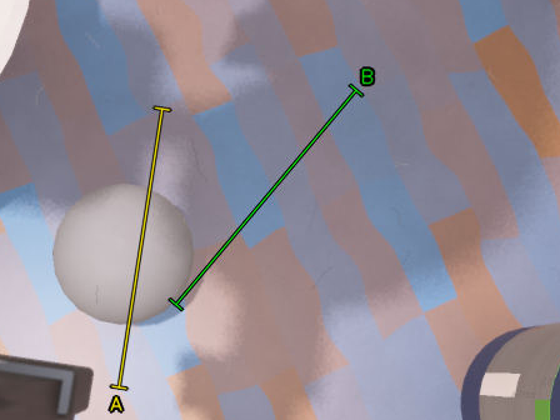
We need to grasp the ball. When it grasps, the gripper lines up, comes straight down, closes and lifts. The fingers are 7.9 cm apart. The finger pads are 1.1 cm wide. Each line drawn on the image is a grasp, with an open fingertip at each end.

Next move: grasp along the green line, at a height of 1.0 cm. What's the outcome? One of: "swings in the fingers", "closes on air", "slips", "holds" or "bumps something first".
bumps something first
